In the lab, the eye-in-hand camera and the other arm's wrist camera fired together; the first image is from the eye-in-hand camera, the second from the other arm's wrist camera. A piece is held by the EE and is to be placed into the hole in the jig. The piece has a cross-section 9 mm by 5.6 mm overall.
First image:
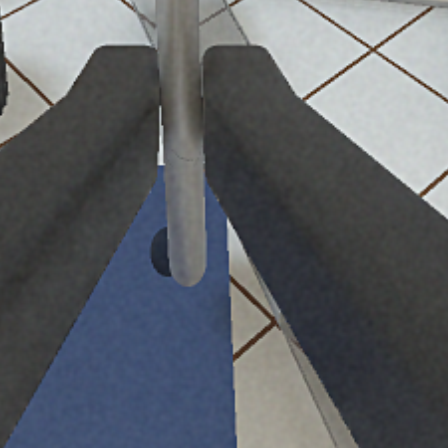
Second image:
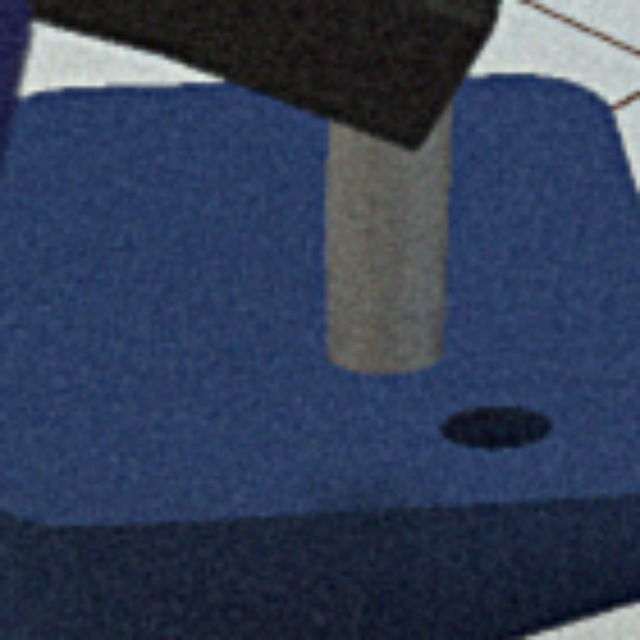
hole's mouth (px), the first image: [168, 251]
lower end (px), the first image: [187, 261]
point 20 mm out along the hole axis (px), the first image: [167, 163]
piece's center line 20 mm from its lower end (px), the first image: [183, 164]
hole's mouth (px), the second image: [496, 427]
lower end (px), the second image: [385, 355]
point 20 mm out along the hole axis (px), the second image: [503, 219]
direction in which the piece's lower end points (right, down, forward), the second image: [-0.09, 0.81, 0.58]
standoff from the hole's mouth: 10 mm
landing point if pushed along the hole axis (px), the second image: [384, 456]
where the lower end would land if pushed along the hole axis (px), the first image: [187, 303]

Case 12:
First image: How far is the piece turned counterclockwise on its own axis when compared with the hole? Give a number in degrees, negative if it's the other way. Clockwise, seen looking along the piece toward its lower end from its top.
0.0

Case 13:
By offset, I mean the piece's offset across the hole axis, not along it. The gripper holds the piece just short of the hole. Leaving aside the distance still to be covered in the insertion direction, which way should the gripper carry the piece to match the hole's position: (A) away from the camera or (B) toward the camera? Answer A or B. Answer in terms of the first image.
A

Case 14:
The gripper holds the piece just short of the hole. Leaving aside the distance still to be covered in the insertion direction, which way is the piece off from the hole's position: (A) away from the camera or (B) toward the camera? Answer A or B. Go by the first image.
B

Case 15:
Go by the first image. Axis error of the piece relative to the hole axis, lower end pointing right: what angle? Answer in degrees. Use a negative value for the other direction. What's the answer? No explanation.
1.8

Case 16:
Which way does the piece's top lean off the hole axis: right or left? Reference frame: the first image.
left

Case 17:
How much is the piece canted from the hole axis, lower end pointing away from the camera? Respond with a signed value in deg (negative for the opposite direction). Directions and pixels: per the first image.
-1.0
